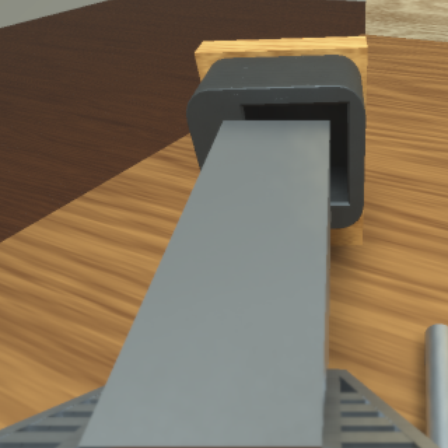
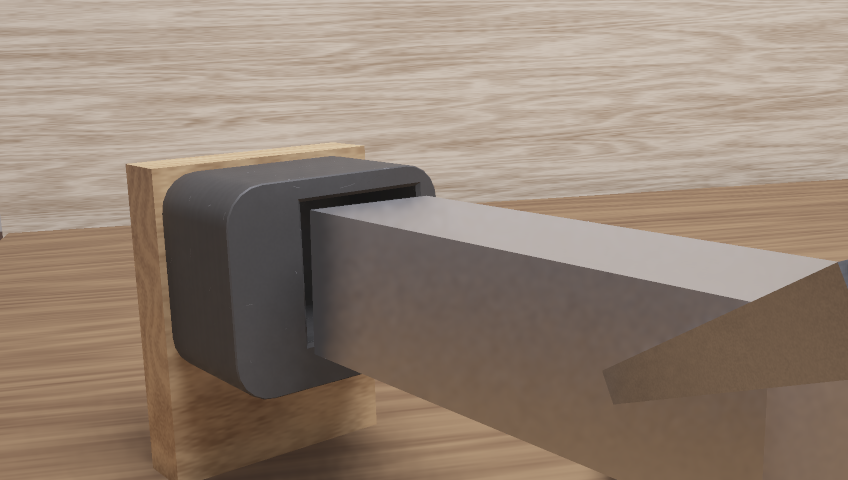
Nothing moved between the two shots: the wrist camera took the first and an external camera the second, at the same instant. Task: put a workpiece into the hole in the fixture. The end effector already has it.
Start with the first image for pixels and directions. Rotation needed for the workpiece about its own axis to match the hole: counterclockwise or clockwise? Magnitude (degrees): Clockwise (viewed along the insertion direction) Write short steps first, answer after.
Across its tip, its midline runs from (233, 173) to (330, 173)
Matched to the hole, that would run from (233, 174) to (330, 172)
So it's rolled about 1° clockwise
Answer: counterclockwise, 1°
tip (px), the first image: (281, 173)
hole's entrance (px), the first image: (299, 159)
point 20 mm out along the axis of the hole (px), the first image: (296, 184)
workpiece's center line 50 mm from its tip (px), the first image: (267, 251)
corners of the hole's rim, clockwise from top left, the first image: (242, 107), (347, 104), (347, 203), (259, 205)
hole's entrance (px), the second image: (365, 262)
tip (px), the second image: (372, 272)
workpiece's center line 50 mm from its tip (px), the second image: (504, 308)
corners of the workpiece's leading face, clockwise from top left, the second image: (309, 209), (426, 195), (428, 328), (314, 354)
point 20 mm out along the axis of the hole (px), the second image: (410, 274)
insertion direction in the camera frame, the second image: [-0.62, -0.13, 0.77]
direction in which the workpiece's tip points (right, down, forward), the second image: [-0.62, -0.13, 0.77]
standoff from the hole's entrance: 11.8 mm
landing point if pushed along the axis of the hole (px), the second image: (346, 265)
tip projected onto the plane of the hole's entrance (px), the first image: (284, 159)

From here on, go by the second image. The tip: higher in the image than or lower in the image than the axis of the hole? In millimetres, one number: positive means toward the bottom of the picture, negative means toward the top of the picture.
2.0

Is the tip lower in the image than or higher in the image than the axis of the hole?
lower
